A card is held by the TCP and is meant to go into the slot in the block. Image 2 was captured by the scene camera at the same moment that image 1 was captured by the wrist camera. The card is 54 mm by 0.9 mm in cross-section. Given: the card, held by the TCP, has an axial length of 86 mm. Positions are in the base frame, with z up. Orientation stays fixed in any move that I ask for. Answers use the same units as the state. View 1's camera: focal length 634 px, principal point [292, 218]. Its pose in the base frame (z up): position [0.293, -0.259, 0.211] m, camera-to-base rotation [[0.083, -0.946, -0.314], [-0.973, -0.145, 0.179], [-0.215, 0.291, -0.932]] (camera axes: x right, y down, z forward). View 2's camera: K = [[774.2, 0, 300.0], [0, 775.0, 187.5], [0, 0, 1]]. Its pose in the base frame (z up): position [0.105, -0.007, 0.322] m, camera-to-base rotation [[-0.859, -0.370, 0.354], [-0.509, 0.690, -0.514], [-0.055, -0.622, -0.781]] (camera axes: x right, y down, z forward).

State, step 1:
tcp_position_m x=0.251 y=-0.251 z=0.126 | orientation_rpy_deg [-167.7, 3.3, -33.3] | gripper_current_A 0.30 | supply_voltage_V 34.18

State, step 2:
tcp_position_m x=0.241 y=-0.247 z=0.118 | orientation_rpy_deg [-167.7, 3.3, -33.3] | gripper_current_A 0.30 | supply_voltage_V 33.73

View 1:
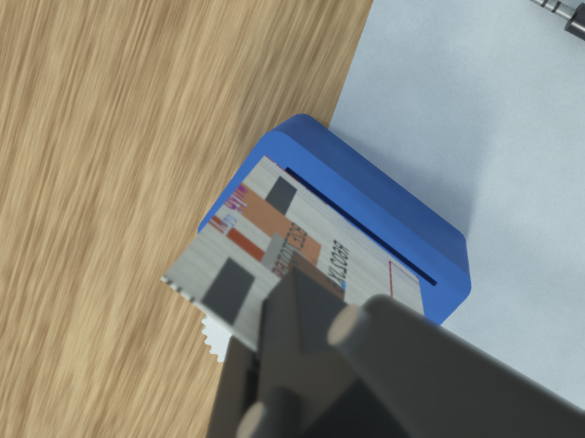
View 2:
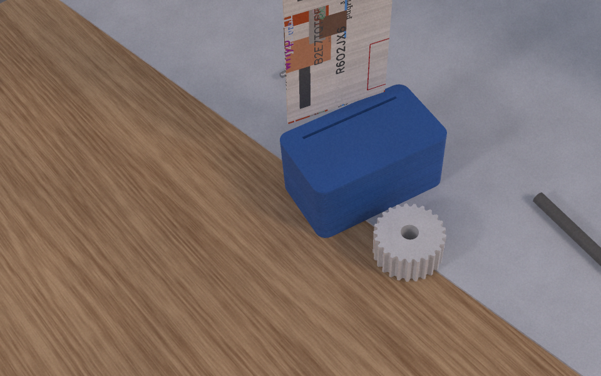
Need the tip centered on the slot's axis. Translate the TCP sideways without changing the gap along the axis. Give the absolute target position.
x=0.236 y=-0.252 z=0.118
